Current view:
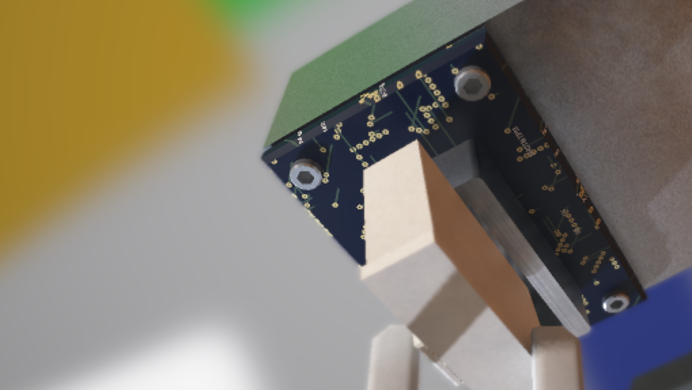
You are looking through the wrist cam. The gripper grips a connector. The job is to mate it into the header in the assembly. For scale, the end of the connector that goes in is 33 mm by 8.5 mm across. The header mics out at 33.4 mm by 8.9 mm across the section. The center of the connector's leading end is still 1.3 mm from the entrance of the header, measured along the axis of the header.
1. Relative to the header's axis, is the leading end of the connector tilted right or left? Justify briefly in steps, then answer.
Leading end at (452, 234)
20 mm back along its center line: (474, 334)
If it were straight, that would be at (459, 339)
The difference has a component of 15.4 px right
At about 8.27 px/mm, that's 15.4 / 8.27 = 1.9 mm
Its rear end leans asin(1.9 / 20) = 5° that way, so its leading end points left
So: Left
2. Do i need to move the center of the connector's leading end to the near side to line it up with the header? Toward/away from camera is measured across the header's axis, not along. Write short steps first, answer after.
Leading end at (452, 234), header at (498, 284)
Gap along the axis ≈ 1.3 mm
Pushed straight in, it lands at (451, 228)
Its miss has a component of 60.2 px to the near side
Scale that way ≈ 4.74 px/mm
Offset = 60.2 / 4.74 = 12.7 mm
So: No
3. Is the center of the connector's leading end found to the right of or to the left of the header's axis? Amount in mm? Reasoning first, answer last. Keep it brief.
Leading end at (452, 234), header at (498, 284)
Gap along the axis ≈ 1.3 mm
Pushed straight in, it lands at (451, 228)
Its miss has a component of 39.9 px left
Scale that way ≈ 6.56 px/mm
Offset = 39.9 / 6.56 = 6.1 mm
So: 6.1 mm left
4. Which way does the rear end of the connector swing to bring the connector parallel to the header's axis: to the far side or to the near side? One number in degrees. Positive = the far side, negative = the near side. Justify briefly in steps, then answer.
Leading end at (452, 234)
20 mm back along its center line: (474, 334)
If it were straight, that would be at (459, 339)
The difference has a component of 3.7 px to the near side
At about 5.19 px/mm, that's 3.7 / 5.19 = 0.7 mm
Its rear end leans asin(0.7 / 20) = 2° that way, so its leading end points to the far side
So: 2
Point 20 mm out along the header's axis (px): (512, 385)
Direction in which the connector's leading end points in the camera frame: [-0.16, -0.43, 0.89]
